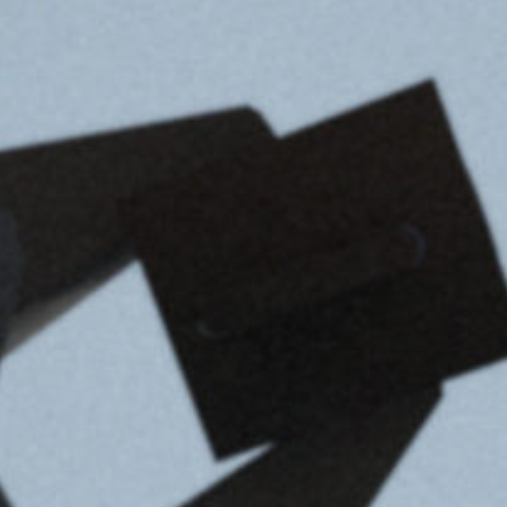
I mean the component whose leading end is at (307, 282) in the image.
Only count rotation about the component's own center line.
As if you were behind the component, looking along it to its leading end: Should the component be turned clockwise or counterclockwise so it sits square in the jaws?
clockwise
